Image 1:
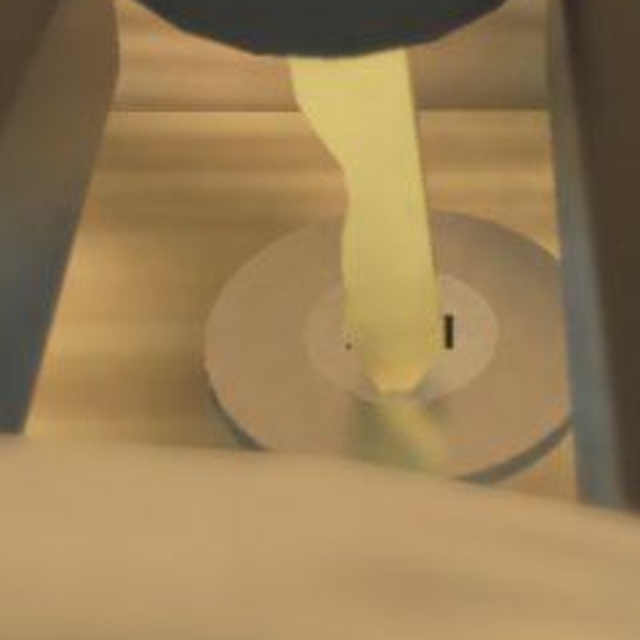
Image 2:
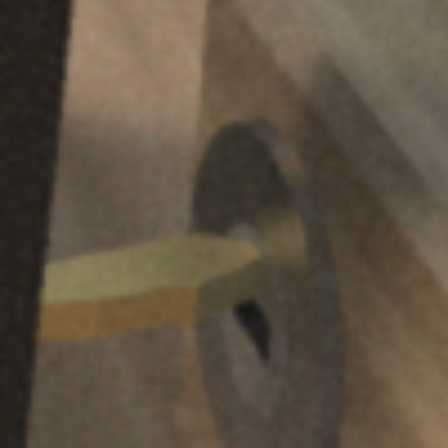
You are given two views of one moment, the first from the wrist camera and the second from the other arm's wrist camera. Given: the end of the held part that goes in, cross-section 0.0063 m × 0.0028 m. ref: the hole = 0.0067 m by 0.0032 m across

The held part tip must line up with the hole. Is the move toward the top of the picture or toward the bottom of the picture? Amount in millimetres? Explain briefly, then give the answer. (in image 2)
Leading end at (254, 267), hole at (252, 319)
Gap along the axis ≈ 0.2 mm
Pushed straight in, it lands at (257, 266)
Its miss has a component of 50.7 px toward the top of the picture
Scale that way ≈ 15.75 px/mm
Offset = 50.7 / 15.75 = 3.2 mm
Answer: 3.2 mm down
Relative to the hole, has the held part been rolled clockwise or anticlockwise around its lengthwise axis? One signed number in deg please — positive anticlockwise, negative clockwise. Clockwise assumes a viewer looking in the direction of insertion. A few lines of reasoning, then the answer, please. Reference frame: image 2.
Across its leading end, its midline runs from (252, 286) to (256, 248)
Matched to the hole, that would run from (252, 286) to (256, 248)
So it's rolled about 0°
Answer: 0
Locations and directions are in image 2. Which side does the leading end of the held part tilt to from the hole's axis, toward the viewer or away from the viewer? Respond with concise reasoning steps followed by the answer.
If it were straight, the held part would be seen about 71° from end-on
It's seen about 67° from end-on
Its tail end leans 71 - 67 = 4° toward the viewer, so its leading end points away from the viewer
Answer: away
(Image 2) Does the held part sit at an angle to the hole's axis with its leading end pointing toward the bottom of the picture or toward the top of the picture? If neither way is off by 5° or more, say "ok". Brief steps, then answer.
Leading end at (254, 267)
10 mm back along its center line: (112, 298)
If it were straight, that would be at (107, 291)
The difference has a component of 7.5 px toward the bottom of the picture
At about 16.0 px/mm, that's 7.5 / 16.0 = 0.5 mm
Its tail end leans asin(0.5 / 10) = 3° that way, so its leading end points toward the top of the picture
Answer: ok
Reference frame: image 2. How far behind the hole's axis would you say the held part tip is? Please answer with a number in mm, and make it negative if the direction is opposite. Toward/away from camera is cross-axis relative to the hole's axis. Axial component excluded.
-2.3
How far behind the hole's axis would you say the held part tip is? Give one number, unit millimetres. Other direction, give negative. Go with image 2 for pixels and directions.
-2.3
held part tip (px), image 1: (397, 374)
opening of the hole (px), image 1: (401, 332)
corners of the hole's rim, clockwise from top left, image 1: (349, 315), (453, 315), (453, 350), (346, 350)
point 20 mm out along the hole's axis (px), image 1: (394, 74)
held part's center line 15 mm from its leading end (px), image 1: (368, 183)
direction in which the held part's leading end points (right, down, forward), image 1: [0.11, 0.85, 0.52]
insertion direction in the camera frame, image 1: [0.02, 0.85, 0.52]
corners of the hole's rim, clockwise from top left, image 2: (236, 271), (272, 324), (268, 367), (233, 313)
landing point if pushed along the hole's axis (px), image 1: (397, 377)
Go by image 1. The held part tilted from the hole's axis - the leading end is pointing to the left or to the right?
right
